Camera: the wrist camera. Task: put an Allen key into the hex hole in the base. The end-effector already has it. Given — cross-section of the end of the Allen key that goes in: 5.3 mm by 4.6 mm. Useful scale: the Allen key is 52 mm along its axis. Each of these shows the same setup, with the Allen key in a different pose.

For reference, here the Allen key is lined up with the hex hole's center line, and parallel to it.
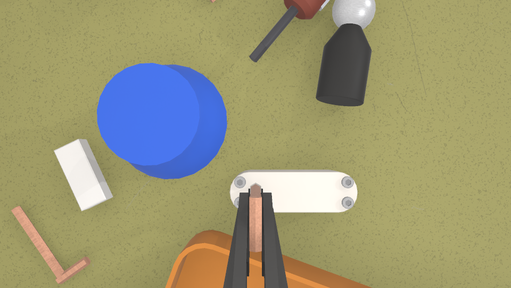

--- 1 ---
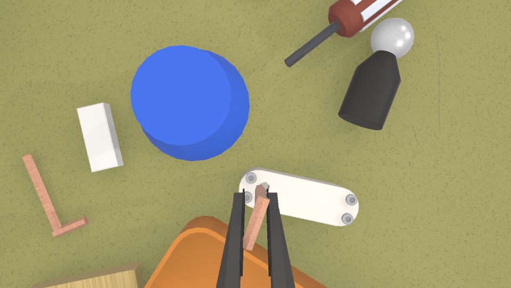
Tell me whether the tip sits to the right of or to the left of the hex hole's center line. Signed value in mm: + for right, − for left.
-3
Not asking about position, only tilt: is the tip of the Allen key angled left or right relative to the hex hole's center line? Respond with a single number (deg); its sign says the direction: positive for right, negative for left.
+2
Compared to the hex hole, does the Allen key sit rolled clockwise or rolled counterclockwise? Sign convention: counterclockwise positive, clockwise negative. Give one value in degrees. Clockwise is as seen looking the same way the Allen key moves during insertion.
-7
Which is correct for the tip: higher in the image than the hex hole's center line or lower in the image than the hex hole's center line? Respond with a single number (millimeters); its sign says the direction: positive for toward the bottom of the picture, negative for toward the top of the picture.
0

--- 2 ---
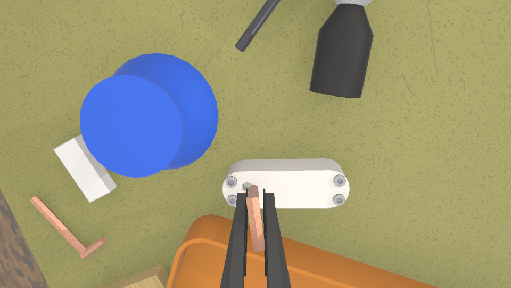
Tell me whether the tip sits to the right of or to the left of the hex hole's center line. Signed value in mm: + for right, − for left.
+4
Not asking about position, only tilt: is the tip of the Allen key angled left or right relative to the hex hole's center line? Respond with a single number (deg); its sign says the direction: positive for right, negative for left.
-1
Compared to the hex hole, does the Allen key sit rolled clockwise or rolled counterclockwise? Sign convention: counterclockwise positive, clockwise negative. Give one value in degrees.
+6
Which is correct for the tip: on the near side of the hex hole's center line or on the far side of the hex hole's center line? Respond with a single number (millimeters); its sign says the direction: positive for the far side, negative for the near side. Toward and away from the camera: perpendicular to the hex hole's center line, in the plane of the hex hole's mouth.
-1

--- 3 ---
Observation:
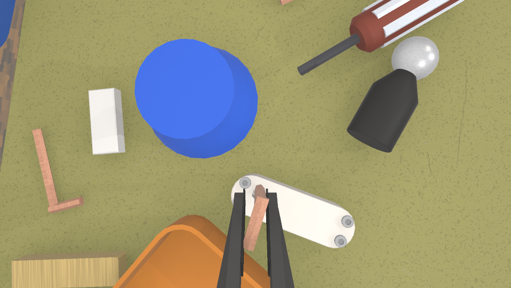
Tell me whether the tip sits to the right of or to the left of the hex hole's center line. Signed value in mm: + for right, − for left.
+1
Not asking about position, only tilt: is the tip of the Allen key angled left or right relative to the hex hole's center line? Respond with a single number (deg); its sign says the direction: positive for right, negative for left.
-3
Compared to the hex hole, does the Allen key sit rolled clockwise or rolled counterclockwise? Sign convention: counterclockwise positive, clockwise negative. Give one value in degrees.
+3
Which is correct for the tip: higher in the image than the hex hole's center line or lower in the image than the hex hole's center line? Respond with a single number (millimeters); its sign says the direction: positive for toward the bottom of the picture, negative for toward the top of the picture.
-3

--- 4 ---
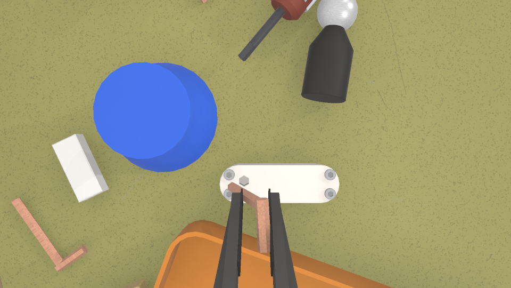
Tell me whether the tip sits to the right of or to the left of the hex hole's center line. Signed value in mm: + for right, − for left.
-6
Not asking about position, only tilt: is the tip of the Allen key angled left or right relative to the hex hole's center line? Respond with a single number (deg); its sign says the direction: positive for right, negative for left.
-17
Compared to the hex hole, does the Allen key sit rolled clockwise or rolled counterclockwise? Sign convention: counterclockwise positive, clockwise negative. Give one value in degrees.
+4
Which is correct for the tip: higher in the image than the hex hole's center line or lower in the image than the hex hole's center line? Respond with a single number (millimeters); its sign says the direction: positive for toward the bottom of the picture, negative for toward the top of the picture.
+2

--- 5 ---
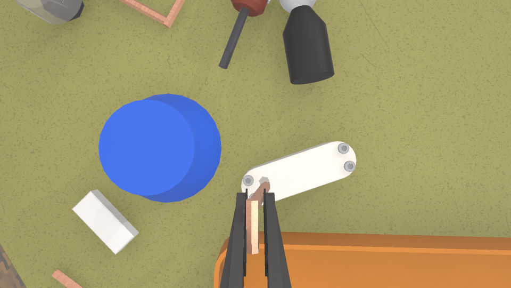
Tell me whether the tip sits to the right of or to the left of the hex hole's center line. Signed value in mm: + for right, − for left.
0
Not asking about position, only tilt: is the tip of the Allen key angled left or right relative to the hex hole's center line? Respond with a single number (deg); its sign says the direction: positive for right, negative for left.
+8
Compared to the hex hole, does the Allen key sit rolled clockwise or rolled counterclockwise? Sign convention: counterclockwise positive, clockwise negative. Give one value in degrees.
-19
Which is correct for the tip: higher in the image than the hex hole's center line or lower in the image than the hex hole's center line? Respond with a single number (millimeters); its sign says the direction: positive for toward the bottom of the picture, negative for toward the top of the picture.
+1

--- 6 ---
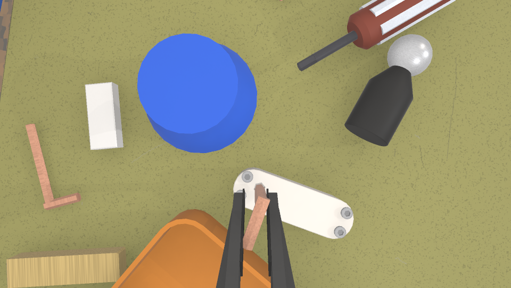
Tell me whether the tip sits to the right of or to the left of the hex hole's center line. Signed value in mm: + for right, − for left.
0
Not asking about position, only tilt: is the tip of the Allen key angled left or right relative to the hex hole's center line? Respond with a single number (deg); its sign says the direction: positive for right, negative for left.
0
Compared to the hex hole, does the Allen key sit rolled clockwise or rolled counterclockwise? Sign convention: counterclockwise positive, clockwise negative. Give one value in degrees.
0
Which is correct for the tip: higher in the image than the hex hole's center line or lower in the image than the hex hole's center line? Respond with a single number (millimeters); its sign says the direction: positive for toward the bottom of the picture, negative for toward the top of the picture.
0

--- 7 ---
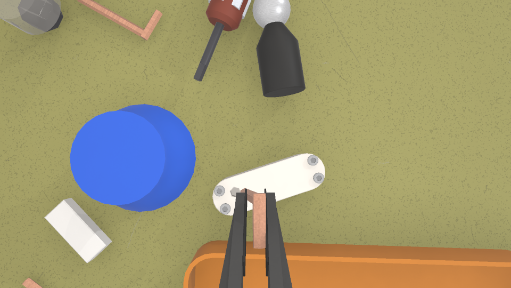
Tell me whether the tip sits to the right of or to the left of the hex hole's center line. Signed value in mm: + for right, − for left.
+6
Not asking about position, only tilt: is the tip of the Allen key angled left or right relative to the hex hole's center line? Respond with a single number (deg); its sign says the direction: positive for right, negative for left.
-7
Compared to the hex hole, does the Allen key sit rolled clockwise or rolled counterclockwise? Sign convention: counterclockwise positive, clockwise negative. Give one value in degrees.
-18
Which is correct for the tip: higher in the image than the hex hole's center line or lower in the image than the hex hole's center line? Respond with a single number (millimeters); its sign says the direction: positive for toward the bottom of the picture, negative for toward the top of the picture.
-1
